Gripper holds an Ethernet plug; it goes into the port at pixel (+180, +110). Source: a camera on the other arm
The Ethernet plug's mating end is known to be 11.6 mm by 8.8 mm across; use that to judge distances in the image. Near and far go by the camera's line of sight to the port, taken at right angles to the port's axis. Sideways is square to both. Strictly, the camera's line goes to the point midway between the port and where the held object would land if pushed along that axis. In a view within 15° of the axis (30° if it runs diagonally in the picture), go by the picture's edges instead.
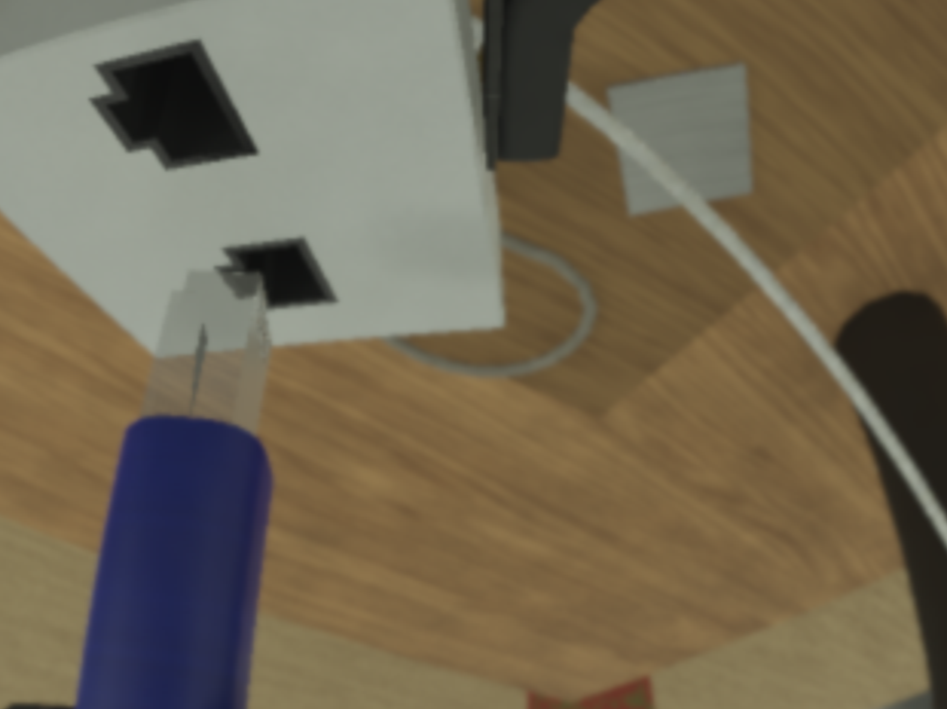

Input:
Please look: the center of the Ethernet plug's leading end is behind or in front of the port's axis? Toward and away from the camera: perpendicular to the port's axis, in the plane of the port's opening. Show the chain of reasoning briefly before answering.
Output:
Tip at [232, 307], port at [180, 110]
Gap along the axis ≈ 8.1 mm
Pushed straight in, it lands at [241, 234]
Its miss has a component of 113.6 px away from the viewer
Scale that way ≈ 6.65 px/mm
Offset = 113.6 / 6.65 = 17.1 mm
Answer: behind
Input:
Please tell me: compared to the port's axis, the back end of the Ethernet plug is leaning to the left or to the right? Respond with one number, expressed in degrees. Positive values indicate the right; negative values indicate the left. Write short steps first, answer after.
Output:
Tip at [232, 307]
30 mm back along its center line: [175, 626]
If it were straight, that would be at [211, 634]
The difference has a component of 37.3 px to the left
At about 12.17 px/mm, that's 37.3 / 12.17 = 3.1 mm
Its back end leans asin(3.1 / 30) = 6° that way, so its tip points to the right
Answer: -6
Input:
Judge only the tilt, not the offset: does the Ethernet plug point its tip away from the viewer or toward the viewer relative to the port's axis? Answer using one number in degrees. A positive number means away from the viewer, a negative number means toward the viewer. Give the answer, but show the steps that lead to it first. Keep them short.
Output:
If it were straight, the Ethernet plug would be seen about 63° from end-on
It's seen about 57° from end-on
Its back end leans 63 - 57 = 6° toward the viewer, so its tip points away from the viewer
Answer: 6
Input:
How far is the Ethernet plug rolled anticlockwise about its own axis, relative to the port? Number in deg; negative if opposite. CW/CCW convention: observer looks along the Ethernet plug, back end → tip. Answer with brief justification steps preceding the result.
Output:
Across its tip, its midline runs from [188, 303] to [278, 310]
Matched to the port, that would run from [191, 310] to [276, 304]
So it's rolled about 14° clockwise
Answer: -14
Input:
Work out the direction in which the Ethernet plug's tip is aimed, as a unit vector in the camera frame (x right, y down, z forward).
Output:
[0.04, -0.91, 0.42]
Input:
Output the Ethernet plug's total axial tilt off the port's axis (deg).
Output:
8°
